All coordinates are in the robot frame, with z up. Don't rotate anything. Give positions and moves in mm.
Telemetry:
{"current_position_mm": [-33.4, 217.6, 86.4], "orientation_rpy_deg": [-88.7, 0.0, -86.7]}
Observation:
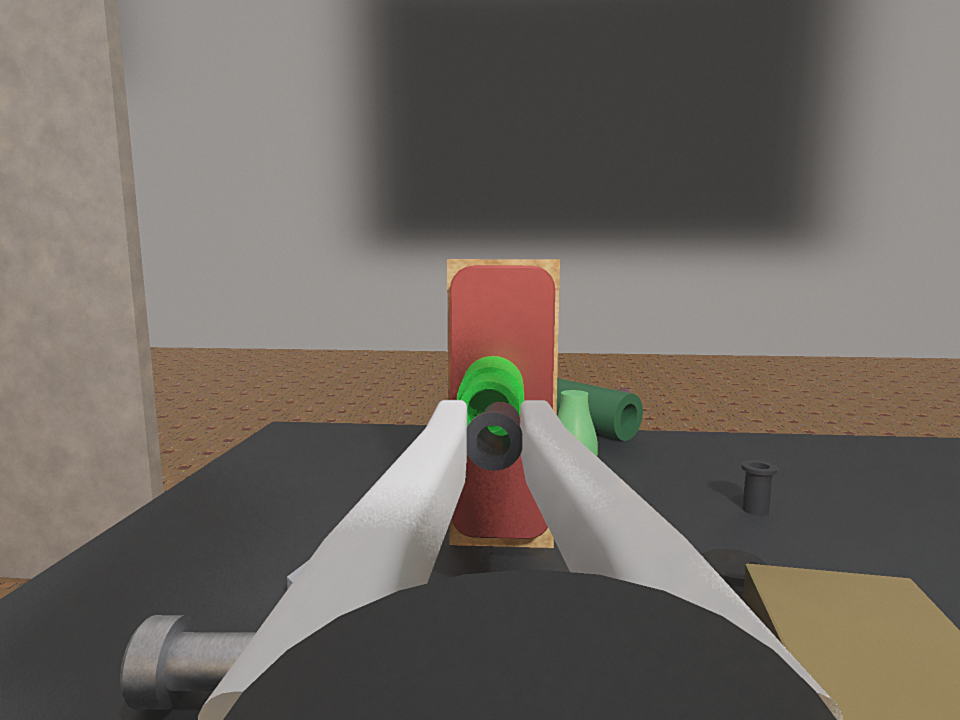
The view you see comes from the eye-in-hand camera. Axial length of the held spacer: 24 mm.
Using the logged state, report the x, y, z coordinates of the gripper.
[-33.4, 217.6, 86.4]
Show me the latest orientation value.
[-88.7, 0.0, -86.7]
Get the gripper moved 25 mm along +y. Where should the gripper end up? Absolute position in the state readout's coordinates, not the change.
[-33.4, 242.6, 86.4]
